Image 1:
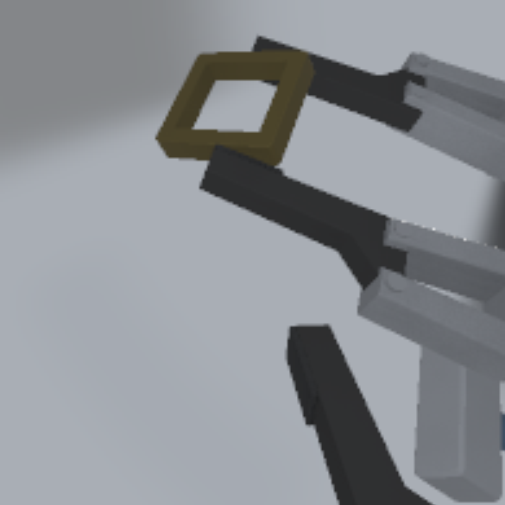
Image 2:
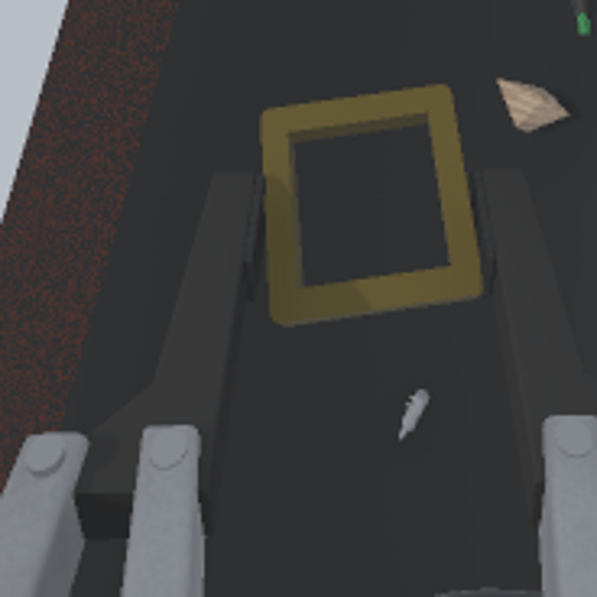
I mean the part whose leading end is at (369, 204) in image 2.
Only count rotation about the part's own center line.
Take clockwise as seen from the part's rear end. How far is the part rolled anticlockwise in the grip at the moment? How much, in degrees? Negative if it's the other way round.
6

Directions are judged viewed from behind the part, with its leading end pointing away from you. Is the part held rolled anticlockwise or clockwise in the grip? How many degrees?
anticlockwise, 6°

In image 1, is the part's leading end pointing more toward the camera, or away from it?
toward

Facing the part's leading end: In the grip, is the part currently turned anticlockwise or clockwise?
clockwise

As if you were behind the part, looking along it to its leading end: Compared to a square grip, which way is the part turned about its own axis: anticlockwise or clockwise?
anticlockwise
